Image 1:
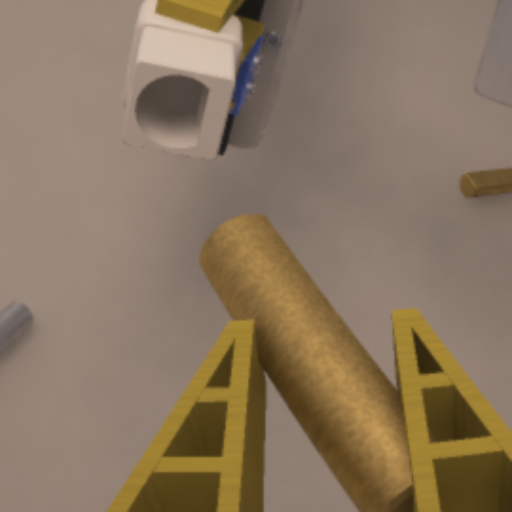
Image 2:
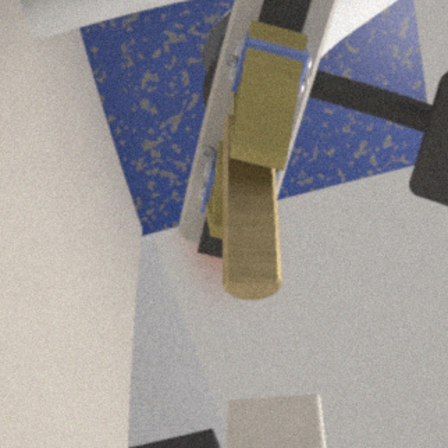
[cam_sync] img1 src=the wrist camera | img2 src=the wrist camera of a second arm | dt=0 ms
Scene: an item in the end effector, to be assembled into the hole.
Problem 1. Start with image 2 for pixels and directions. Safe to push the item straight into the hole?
No. Tilt the item's rear end 24 deg to the far side, pivoting on its leading end. Twist it 9 deg clockwise, as seen from its rear end. Move the item 5 mm right and 11 mm to the far side. Then guide it straight in.
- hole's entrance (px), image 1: [177, 112]
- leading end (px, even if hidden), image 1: [238, 245]
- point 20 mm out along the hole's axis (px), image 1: [171, 174]
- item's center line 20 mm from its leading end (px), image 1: [297, 333]
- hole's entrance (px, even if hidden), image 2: [276, 424]
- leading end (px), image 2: [252, 288]
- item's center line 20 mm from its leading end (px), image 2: [250, 217]
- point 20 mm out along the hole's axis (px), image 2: [273, 356]
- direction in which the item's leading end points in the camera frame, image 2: [0.07, 0.84, -0.53]
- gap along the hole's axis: 31 mm
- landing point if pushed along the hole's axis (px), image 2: [252, 388]
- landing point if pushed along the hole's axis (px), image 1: [234, 140]
